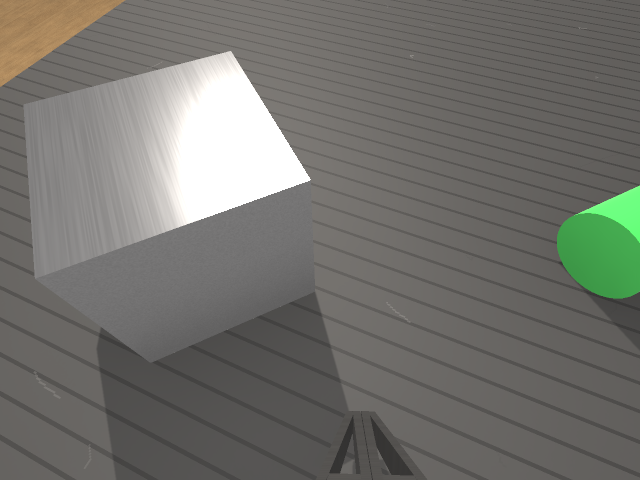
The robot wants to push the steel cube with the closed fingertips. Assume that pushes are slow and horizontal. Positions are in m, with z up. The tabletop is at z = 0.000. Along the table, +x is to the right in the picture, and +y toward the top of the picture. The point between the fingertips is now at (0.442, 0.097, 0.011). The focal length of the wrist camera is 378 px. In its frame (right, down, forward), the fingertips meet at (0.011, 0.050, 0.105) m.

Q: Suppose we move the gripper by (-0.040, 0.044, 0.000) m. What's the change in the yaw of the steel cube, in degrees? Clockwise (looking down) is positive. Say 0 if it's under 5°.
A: 0
